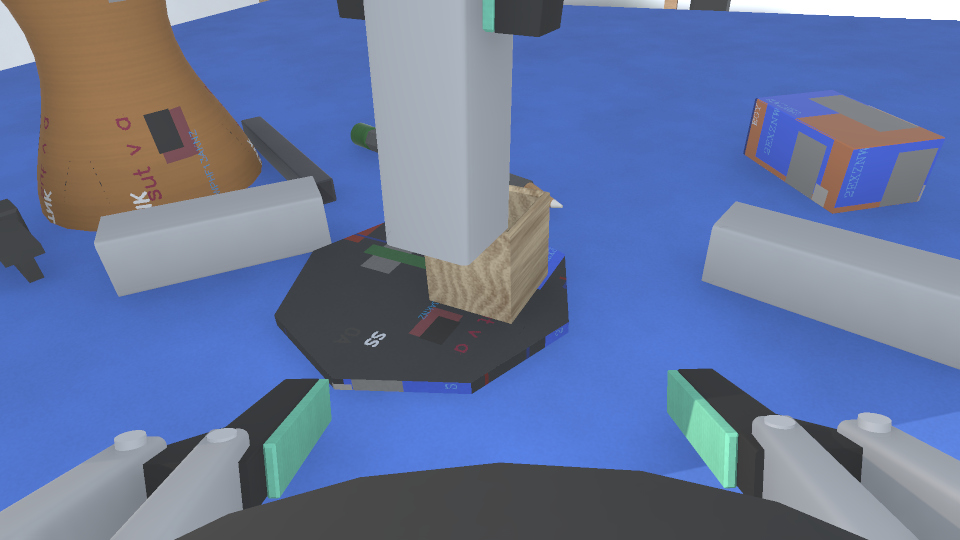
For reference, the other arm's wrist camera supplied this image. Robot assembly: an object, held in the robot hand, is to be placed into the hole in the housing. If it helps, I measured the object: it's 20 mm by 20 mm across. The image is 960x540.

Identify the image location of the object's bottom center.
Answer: (448, 234)
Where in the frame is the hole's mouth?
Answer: (486, 203)
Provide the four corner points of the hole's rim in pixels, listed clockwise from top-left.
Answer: (431, 213), (470, 180), (539, 193), (505, 229)
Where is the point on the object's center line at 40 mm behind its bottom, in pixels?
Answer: (442, 40)
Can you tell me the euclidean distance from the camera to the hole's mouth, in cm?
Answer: 16.2 cm
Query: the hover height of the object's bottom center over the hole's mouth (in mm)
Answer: 9.8 mm
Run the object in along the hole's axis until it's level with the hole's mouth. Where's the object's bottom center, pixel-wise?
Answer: (452, 271)
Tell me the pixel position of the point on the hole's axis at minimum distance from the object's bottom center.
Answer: (485, 170)
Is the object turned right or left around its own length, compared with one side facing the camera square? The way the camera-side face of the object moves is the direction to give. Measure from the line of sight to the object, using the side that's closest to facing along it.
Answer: Left
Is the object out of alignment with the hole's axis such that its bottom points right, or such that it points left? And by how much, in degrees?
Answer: Left, 2 degrees
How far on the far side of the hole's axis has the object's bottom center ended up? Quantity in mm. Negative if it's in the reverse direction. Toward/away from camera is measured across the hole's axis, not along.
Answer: -32.7
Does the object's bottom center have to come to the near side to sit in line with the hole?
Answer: No
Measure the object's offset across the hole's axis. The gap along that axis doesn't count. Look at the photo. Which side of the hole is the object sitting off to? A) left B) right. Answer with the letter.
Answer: A
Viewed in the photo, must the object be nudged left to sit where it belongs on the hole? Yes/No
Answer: No
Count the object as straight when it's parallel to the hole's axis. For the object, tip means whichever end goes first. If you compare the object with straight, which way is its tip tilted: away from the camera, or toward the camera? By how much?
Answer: Toward the camera, 2 degrees
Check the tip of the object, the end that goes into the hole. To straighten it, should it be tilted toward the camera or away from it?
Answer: Away from it
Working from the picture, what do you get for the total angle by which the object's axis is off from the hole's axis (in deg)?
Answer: 3 degrees
